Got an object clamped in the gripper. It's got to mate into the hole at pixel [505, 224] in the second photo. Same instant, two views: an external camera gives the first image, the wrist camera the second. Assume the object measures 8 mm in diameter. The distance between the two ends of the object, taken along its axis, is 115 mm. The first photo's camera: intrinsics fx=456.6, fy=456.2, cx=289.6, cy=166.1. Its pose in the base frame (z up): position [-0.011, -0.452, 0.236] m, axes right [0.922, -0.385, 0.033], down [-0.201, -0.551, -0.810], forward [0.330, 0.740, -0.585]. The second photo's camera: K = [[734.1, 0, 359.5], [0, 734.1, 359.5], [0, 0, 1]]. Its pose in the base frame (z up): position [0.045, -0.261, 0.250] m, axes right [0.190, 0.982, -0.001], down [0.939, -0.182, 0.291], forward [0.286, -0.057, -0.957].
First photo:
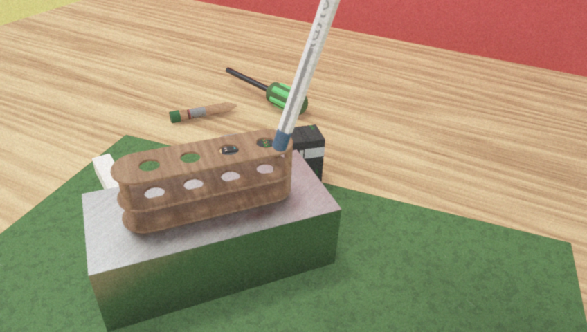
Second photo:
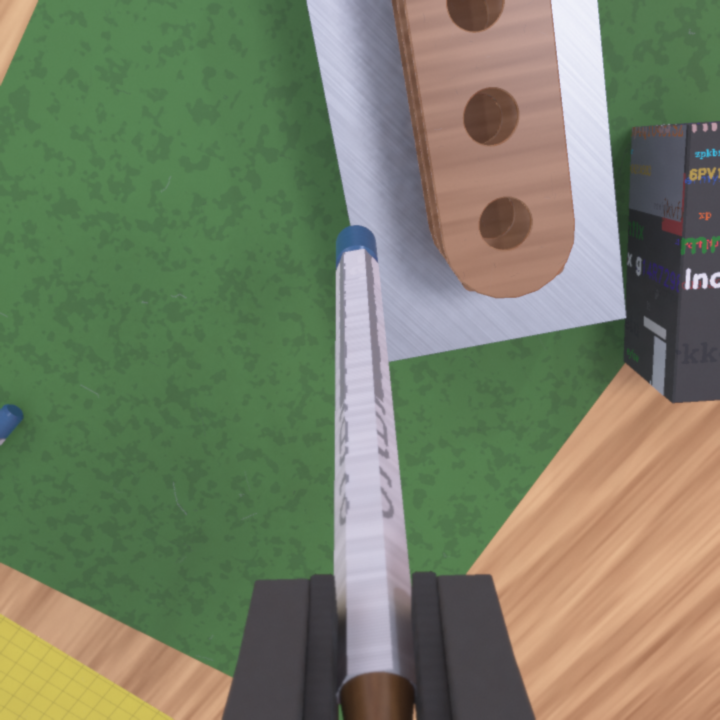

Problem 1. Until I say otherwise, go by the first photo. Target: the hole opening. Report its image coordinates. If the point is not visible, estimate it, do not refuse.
[265, 142]
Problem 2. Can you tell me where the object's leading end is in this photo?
[278, 148]
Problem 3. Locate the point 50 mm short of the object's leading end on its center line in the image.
[309, 60]
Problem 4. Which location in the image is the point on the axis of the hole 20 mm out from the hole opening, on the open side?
[265, 113]
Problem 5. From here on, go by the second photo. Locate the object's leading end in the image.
[356, 241]
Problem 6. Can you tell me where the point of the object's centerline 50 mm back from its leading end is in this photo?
[362, 386]
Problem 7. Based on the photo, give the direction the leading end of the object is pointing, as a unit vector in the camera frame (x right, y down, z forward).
[-0.02, -0.55, 0.83]
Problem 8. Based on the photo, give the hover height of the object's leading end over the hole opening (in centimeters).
1.7 cm
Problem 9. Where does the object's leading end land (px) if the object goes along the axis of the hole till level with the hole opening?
[356, 231]
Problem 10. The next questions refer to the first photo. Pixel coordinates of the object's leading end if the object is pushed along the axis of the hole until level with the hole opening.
[278, 174]
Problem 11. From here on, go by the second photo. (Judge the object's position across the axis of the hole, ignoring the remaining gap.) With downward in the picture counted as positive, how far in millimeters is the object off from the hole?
+2 mm
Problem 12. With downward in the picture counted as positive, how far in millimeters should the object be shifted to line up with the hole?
-2 mm
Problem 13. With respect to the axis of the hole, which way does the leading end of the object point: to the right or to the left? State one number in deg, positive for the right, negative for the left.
-1
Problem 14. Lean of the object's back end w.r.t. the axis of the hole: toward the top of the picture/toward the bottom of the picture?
down
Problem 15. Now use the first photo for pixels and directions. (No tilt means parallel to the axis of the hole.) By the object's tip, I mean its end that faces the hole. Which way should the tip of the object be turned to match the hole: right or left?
Right
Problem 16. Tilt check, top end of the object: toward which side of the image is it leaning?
Right
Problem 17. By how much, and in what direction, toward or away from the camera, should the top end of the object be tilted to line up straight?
4° toward the camera
